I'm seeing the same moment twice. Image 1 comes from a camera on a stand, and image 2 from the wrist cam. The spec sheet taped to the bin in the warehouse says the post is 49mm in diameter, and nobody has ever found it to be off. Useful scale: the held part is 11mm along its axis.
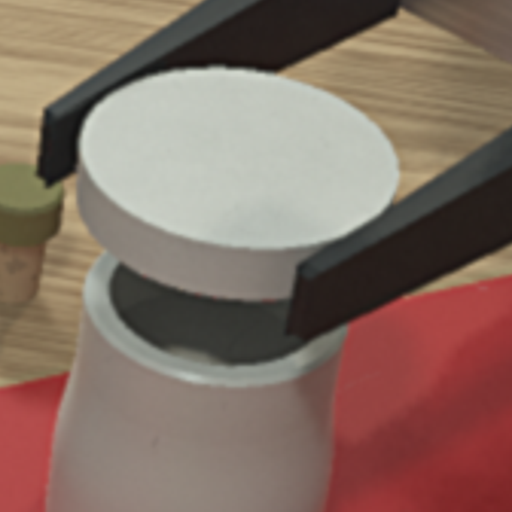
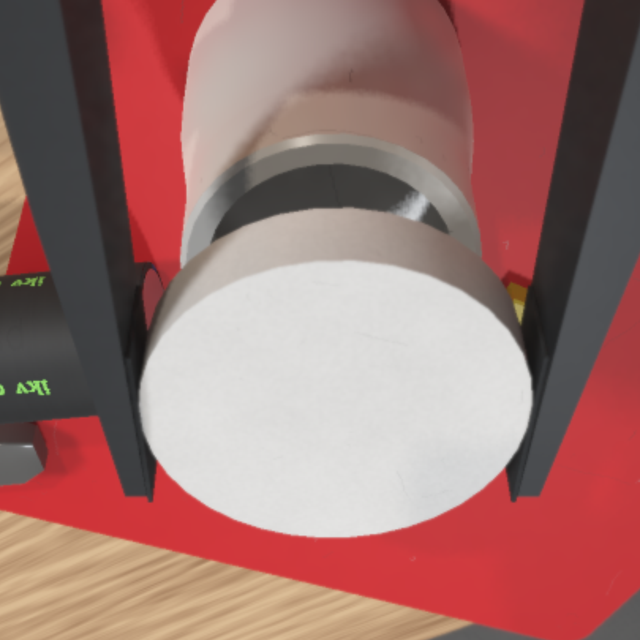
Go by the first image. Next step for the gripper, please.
It's lined up and straight, so slide it straight on.
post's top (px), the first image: (216, 297)
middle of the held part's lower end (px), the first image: (230, 205)
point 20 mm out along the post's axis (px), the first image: (230, 211)
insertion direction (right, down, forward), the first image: [0.00, 0.78, 0.62]
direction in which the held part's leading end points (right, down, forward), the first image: [0.00, 0.79, 0.62]
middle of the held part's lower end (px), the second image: (333, 362)
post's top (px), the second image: (330, 271)
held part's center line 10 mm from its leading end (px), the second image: (334, 410)
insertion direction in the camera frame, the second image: [0.00, -0.75, 0.66]
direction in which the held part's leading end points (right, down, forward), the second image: [0.00, -0.75, 0.66]
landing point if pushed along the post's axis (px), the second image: (330, 273)
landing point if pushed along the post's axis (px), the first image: (215, 298)
